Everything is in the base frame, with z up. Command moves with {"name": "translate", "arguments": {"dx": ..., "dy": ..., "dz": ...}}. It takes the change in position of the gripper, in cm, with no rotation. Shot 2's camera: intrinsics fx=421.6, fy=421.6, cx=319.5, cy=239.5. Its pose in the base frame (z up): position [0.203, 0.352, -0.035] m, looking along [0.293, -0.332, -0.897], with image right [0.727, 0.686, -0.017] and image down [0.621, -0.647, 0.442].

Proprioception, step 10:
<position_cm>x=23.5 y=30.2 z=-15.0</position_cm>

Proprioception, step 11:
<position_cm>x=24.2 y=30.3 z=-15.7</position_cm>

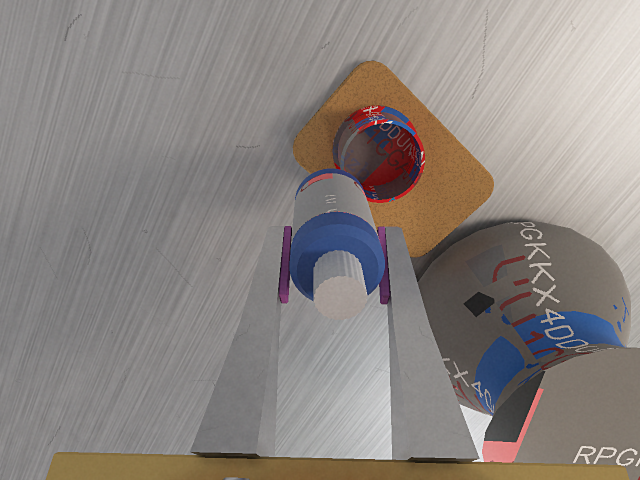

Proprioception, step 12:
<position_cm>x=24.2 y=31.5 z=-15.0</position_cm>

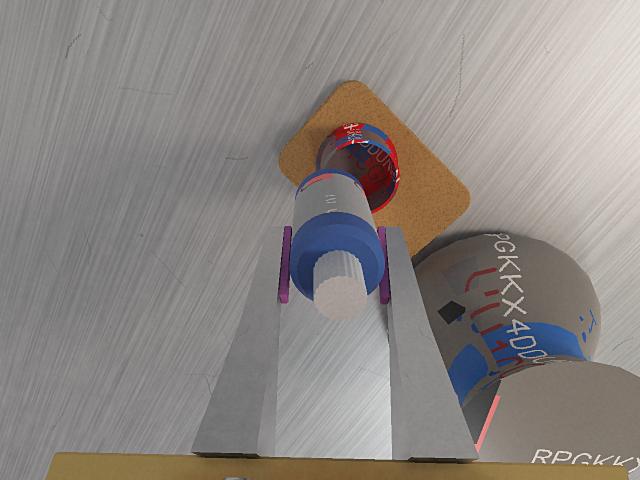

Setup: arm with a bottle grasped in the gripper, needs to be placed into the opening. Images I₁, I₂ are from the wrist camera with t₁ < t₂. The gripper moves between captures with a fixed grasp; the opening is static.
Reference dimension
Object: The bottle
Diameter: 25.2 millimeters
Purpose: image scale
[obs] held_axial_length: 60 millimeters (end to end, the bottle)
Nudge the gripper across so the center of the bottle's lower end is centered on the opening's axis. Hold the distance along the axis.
{"name": "translate", "arguments": {"dx": 0.5, "dy": 1.1, "dz": 0.0}}
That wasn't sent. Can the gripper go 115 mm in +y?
{"name": "translate", "arguments": {"dx": 0.0, "dy": 11.5, "dz": 0.0}}
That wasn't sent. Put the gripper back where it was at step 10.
{"name": "translate", "arguments": {"dx": -0.7, "dy": -1.3, "dz": 0.0}}
